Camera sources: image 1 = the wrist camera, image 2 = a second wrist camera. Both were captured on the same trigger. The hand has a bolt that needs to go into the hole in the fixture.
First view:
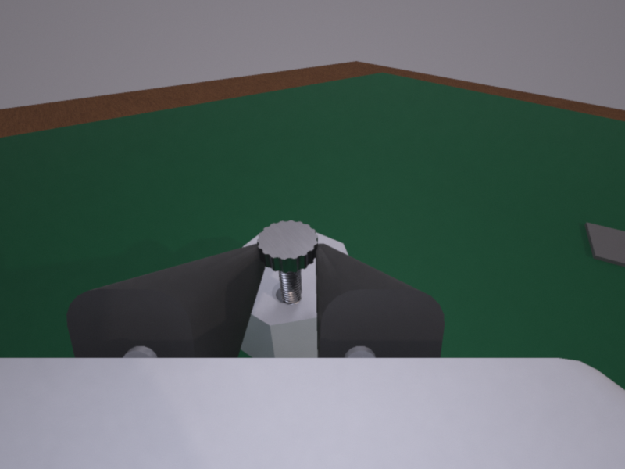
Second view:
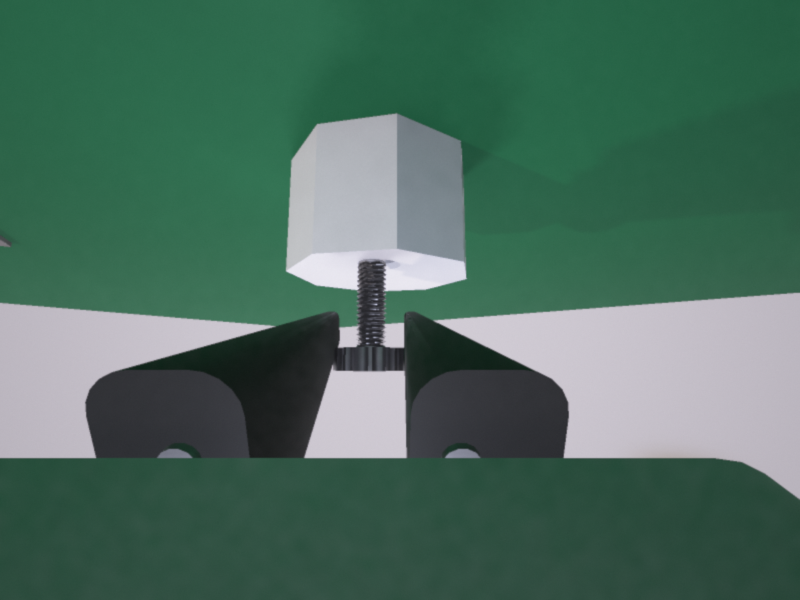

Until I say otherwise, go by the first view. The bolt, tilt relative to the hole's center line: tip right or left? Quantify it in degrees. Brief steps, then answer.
Tip at (291, 297)
30 mm back along its center line: (288, 249)
If it were straight, that would be at (288, 249)
The difference has a component of 0.0 px left
At about 2.47 px/mm, that's 0.0 / 2.47 = 0.0 mm
Its back end leans asin(0.0 / 30) = 0° that way
So: 0°

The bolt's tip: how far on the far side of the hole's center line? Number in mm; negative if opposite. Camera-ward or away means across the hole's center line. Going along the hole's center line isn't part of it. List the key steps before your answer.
The first view: tip at (291, 297), hole at (286, 291)
The second view: tip at (371, 262), hole at (380, 264)
Let g be the gap along the axis, d the offset away from the first view's camera, and s the offset to the right in the first view
s ≈ 2.2 mm
In the first view it looks -2.8 mm out along the axis: 0.65 g + 0.76 d - 0.01 s = -2.8
In the second view it looks -0.7 mm out along the axis: 0.97 g + 0.25 d + 0.04 s = -0.7
Solving: g = 0.2 mm, d = -3.8 mm
So: -3.8
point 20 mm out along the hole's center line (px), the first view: (283, 261)
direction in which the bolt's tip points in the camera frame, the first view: [0.00, 0.78, 0.62]
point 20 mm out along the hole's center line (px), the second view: (380, 322)
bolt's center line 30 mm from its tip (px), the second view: (370, 352)
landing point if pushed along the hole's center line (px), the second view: (372, 262)
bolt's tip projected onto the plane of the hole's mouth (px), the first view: (291, 297)
